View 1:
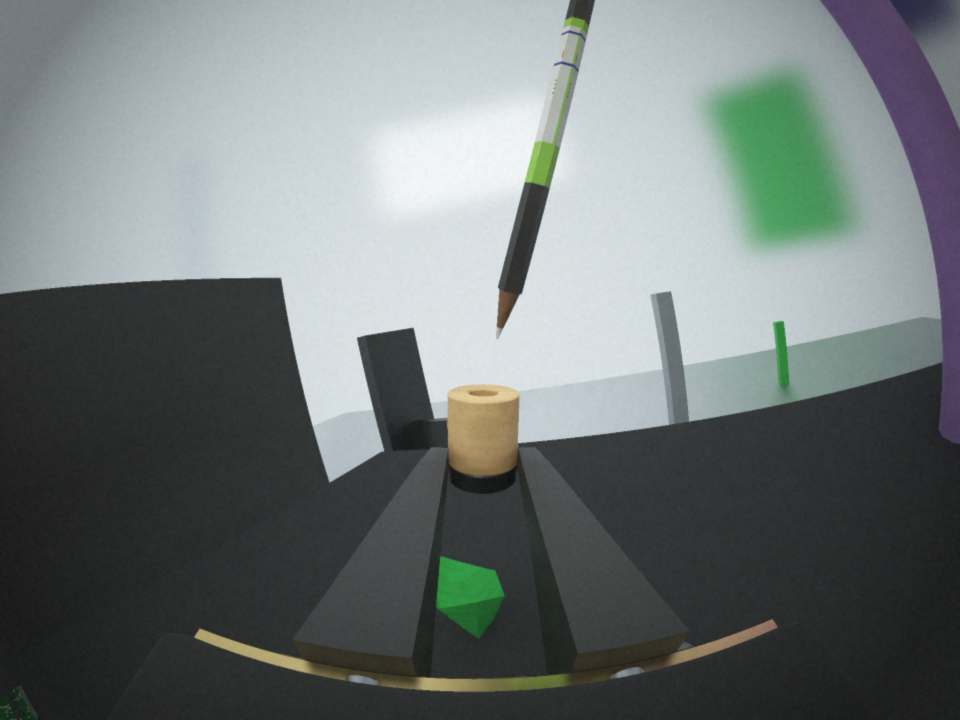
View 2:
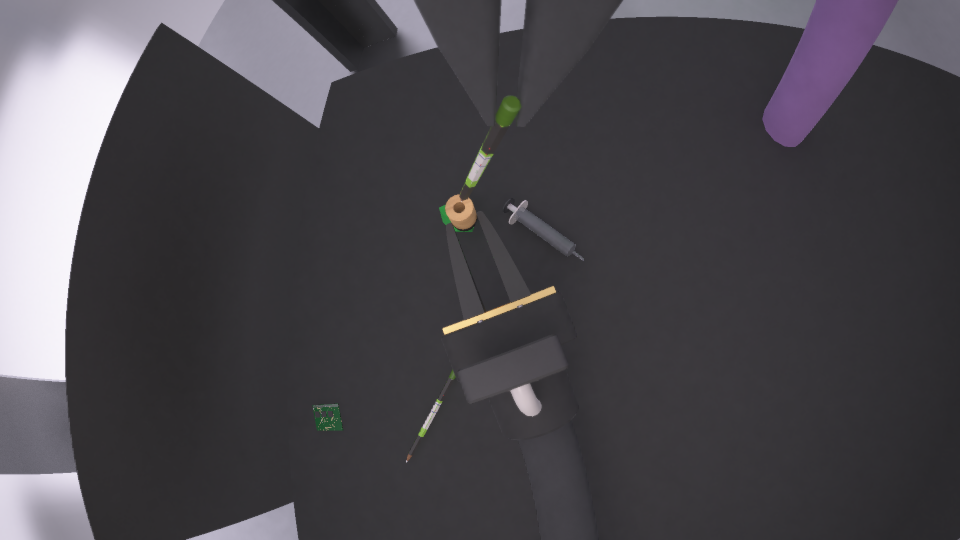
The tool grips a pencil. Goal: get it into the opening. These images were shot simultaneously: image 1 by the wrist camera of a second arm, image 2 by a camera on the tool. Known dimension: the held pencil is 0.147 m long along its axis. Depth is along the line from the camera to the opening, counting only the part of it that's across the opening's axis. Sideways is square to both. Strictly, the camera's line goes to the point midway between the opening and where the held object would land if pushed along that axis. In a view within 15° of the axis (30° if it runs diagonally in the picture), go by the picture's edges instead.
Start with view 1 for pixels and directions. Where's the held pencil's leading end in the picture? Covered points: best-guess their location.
[496, 338]
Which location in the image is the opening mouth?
[483, 392]
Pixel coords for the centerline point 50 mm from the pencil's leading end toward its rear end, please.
[540, 174]
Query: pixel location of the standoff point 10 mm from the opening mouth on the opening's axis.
[483, 360]
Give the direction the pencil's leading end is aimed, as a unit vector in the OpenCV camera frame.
[-0.23, 0.91, 0.34]
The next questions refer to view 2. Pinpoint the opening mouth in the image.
[459, 207]
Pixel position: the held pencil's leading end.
[461, 201]
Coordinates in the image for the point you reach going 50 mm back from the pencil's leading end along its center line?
[471, 180]
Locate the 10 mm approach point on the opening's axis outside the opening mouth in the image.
[457, 202]
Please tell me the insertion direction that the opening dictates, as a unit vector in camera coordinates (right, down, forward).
[0.11, 0.18, 0.98]
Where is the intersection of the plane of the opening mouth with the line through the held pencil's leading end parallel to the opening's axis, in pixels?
[464, 208]
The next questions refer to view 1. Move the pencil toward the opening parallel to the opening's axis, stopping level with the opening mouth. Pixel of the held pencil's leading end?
[496, 394]
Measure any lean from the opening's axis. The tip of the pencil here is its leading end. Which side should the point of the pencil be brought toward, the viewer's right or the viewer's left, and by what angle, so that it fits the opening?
The viewer's right, 13.6°
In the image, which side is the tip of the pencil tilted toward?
Left
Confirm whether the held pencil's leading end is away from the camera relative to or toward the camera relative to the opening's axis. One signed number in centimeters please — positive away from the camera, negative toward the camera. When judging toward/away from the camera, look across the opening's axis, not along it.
-0.3
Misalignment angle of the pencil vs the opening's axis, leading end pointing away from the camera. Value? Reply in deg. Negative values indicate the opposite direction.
+11.1
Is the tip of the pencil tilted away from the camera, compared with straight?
Yes
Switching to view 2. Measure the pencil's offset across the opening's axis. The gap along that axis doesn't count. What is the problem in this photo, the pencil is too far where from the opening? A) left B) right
B
